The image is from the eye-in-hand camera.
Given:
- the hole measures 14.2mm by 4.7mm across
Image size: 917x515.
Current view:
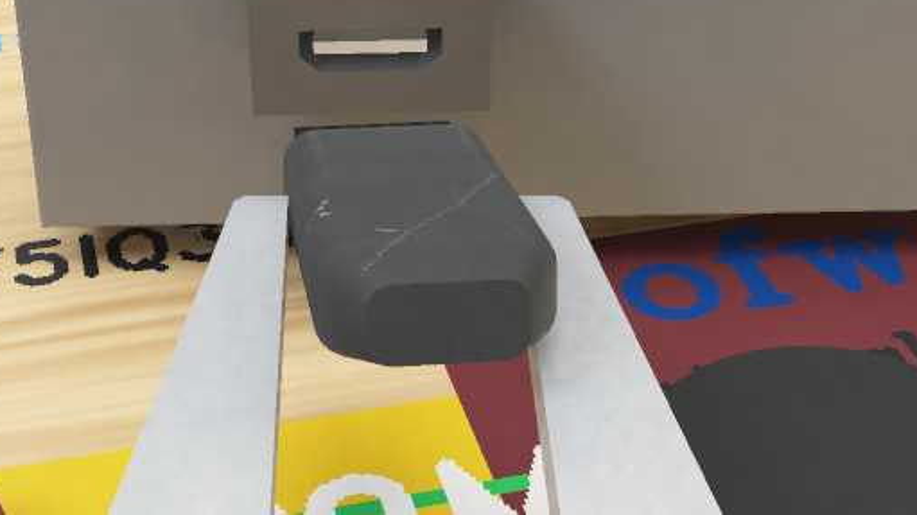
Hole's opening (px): [370, 50]
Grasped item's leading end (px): [371, 147]
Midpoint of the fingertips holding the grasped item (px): [400, 212]
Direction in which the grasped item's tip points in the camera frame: [-0.11, -0.20, 0.97]
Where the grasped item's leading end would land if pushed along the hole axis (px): [370, 51]
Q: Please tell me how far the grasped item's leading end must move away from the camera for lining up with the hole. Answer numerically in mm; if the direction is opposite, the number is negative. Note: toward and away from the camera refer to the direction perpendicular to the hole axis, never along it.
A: 0
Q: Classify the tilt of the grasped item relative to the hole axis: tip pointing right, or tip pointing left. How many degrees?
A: Left, 6 deg
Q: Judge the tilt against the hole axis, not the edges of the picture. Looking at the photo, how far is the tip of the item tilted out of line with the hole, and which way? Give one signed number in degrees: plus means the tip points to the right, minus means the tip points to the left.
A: -6°
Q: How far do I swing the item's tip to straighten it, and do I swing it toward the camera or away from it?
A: 16°, toward the camera
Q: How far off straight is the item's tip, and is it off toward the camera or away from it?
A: 16°, away from the camera
